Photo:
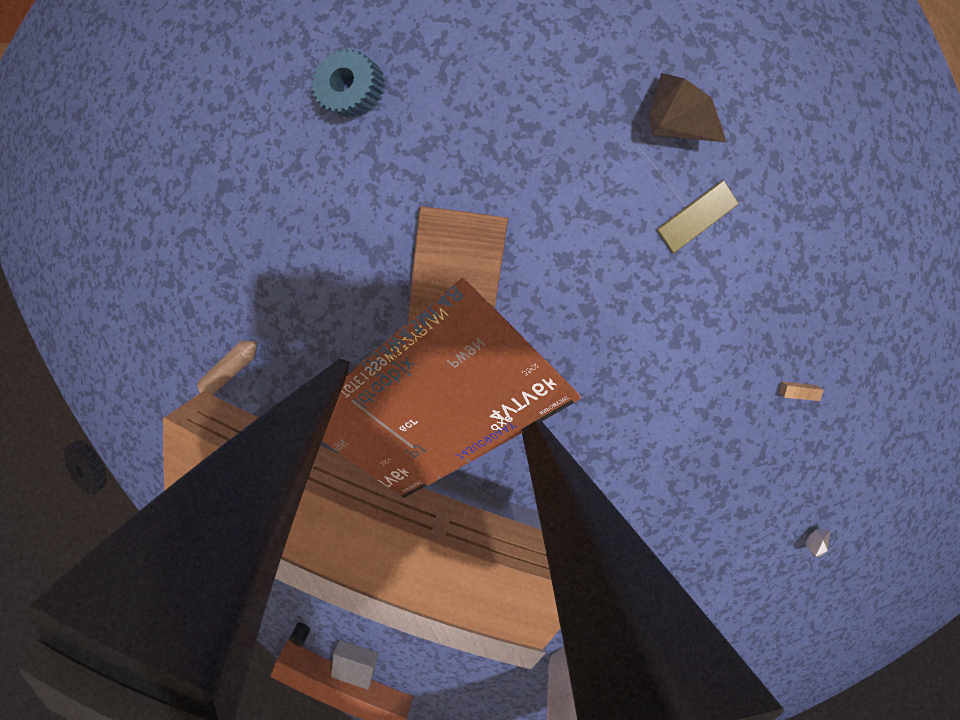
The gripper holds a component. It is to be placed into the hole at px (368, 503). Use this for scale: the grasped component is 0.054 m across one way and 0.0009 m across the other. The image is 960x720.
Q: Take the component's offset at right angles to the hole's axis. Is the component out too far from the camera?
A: Yes
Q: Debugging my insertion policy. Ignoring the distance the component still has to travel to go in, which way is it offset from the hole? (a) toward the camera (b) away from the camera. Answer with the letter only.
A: b
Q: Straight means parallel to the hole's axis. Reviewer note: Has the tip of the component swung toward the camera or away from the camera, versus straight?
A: The tip has swung 17° away from the camera.
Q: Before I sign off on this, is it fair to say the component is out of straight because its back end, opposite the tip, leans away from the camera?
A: No
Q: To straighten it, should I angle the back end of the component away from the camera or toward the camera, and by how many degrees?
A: Away from the camera, 17 degrees
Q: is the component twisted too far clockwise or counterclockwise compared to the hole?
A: counterclockwise
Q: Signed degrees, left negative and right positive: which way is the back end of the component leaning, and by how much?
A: +27°
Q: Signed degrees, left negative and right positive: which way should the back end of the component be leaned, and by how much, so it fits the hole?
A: -27°
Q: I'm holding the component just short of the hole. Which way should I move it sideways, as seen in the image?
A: Right.
